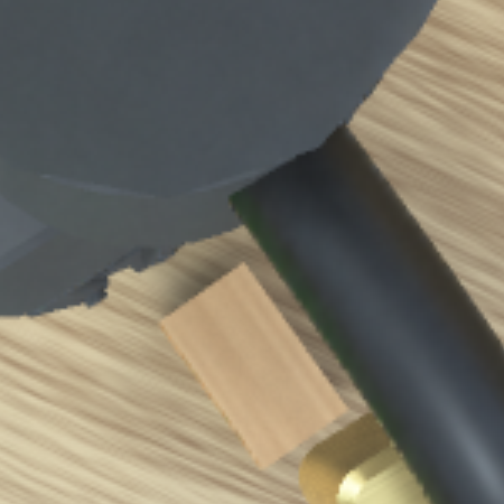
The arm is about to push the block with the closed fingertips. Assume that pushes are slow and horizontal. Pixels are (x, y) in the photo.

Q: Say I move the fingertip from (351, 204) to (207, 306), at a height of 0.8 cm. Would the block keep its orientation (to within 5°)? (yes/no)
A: no
